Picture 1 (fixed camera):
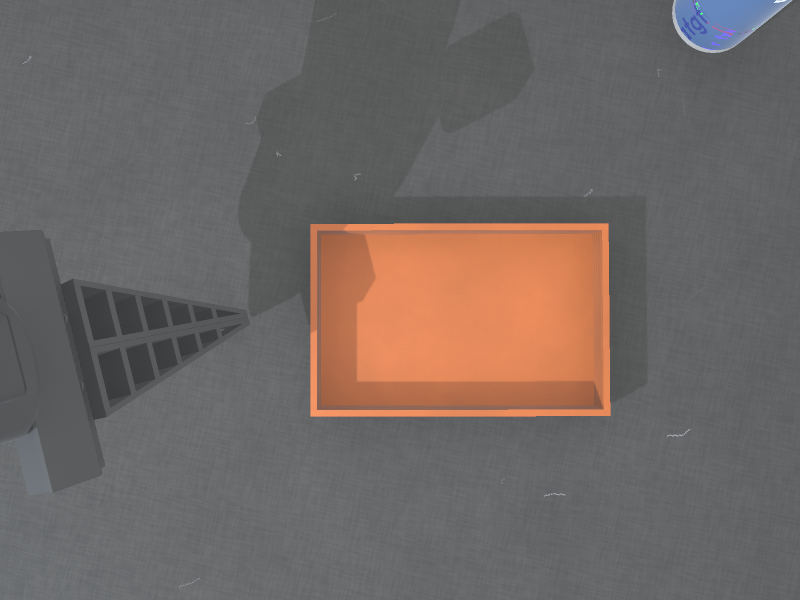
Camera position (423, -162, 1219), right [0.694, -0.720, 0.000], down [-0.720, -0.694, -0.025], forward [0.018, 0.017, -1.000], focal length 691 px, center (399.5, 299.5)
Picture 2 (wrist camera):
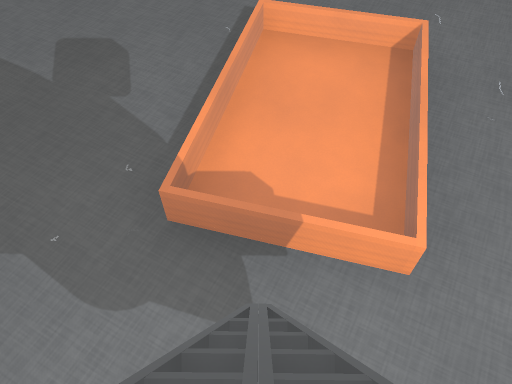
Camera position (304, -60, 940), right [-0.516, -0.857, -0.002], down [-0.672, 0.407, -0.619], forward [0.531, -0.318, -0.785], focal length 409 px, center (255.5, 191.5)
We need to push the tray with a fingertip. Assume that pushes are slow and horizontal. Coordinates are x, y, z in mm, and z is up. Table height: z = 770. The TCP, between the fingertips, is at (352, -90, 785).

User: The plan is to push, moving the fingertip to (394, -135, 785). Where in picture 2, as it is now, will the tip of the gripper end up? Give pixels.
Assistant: (292, 203)

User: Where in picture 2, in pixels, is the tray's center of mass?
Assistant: (316, 112)

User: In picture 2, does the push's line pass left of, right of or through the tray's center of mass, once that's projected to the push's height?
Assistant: Through it

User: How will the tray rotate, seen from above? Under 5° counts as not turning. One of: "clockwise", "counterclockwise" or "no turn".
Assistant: no turn
